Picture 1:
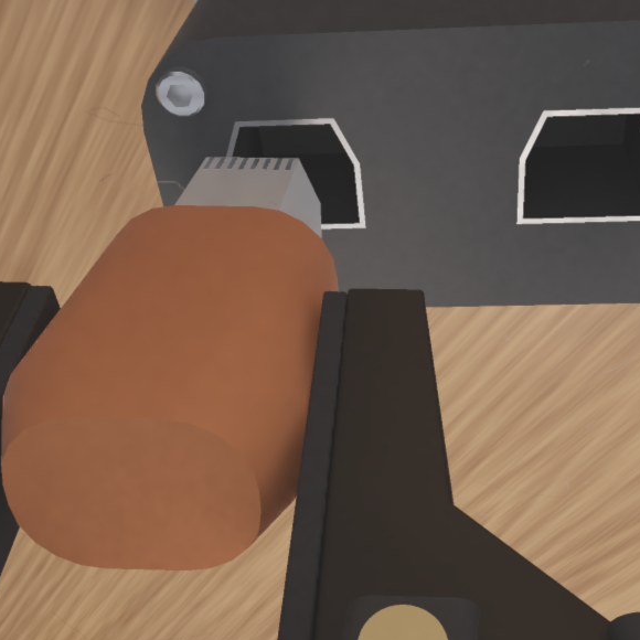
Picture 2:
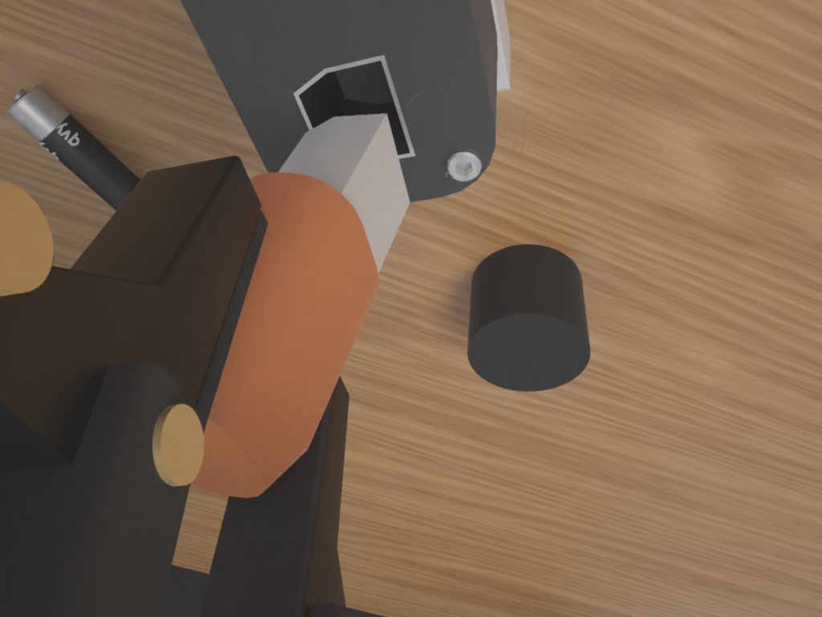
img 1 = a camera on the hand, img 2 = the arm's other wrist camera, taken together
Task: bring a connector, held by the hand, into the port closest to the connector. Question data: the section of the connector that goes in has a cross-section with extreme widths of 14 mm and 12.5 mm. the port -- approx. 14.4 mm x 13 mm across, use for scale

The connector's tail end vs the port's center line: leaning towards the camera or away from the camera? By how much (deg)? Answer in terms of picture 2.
Away, 4.4°
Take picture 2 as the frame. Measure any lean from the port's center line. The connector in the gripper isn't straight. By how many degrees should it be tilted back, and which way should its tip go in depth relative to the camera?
4.4°, tip away from the camera
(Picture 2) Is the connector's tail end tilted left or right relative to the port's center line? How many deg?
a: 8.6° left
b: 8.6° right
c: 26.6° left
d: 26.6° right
a
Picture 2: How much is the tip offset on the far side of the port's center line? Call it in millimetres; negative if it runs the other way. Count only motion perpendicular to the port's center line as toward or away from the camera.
2.3
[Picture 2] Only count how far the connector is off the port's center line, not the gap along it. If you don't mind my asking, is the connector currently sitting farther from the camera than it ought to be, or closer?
farther
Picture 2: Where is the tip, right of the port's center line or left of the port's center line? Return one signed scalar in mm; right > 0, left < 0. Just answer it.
2.3
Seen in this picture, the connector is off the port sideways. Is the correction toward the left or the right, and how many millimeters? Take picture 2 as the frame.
Toward the left, 2.3 mm
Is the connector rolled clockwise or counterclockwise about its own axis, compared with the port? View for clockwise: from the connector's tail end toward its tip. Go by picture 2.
Clockwise
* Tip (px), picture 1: (257, 212)
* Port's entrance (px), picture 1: (292, 177)
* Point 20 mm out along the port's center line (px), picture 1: (265, 280)
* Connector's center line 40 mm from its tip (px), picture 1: (161, 431)
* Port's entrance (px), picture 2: (353, 118)
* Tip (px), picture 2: (357, 160)
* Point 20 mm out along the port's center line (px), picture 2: (326, 202)
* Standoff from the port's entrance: 6.4 mm
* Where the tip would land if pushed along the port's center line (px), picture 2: (364, 136)
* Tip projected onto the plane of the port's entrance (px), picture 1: (266, 182)
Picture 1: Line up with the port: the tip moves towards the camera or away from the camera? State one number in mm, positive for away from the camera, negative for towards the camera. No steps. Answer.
-1.8
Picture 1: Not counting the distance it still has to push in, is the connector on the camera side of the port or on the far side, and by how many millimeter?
On the far side, 1.8 mm.
